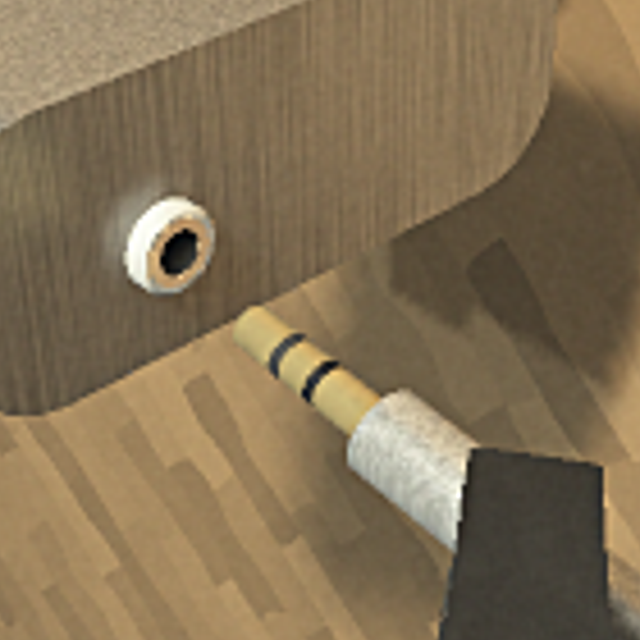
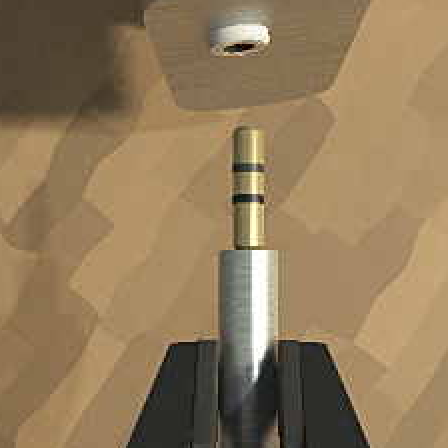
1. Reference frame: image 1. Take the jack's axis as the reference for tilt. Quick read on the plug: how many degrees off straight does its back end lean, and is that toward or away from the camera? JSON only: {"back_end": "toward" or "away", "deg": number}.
{"back_end": "away", "deg": 5}

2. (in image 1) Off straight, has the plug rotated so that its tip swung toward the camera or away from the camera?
Toward the camera

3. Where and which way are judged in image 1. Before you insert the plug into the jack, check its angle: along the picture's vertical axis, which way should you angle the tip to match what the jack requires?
Down

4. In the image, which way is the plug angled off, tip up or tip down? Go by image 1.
Tip up

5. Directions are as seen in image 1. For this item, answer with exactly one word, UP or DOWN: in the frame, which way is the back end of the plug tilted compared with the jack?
DOWN

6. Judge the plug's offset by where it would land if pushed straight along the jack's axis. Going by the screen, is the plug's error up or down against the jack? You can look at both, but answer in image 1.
The error is down on the screen.

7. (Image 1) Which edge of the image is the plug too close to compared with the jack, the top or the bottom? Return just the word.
bottom

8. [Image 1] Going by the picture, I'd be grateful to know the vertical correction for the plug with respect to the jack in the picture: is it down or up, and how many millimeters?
Up, 1.6 mm

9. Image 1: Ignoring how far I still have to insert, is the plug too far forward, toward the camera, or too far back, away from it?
It's too far forward.
